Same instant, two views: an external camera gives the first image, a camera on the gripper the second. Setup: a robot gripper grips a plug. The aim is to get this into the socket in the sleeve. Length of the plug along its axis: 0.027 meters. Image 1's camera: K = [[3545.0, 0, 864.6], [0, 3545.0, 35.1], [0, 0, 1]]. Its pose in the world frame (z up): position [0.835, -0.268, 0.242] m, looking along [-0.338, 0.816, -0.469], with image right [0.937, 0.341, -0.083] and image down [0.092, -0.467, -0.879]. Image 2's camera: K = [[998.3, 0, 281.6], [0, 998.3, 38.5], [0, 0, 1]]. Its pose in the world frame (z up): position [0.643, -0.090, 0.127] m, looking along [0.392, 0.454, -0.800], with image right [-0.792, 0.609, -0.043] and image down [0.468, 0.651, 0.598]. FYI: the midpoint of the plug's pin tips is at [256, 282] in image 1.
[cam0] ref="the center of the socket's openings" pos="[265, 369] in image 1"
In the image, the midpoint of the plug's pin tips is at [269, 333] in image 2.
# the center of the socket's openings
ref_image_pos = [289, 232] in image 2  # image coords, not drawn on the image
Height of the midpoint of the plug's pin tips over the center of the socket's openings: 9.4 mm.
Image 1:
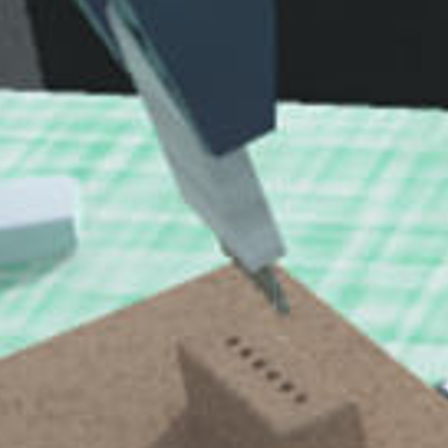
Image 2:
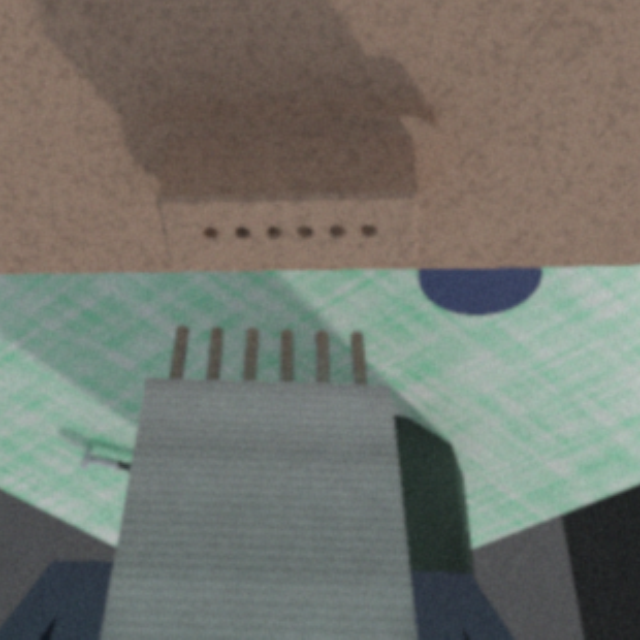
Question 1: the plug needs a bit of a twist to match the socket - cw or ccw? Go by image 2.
ccw

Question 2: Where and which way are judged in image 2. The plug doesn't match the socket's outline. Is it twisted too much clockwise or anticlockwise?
clockwise

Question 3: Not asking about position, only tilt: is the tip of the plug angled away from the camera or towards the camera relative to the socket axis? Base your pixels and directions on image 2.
Away

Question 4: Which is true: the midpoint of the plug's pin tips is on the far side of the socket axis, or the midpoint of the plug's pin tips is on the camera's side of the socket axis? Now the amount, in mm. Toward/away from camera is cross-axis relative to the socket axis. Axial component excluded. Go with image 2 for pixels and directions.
0 mm

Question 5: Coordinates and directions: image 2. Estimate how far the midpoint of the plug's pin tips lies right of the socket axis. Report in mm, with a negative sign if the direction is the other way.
-1

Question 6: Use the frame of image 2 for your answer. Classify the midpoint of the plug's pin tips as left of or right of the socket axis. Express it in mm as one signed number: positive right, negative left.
-1
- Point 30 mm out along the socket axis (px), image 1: [208, 73]
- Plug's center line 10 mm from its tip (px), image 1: [219, 190]
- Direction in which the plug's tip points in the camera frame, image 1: [0.23, 0.83, 0.51]
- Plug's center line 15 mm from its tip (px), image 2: [263, 516]
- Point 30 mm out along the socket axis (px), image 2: [269, 635]
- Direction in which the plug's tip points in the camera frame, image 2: [0.01, -0.47, 0.88]
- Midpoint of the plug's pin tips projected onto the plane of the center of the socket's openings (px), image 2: [276, 235]
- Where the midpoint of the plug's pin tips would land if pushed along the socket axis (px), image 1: [274, 373]
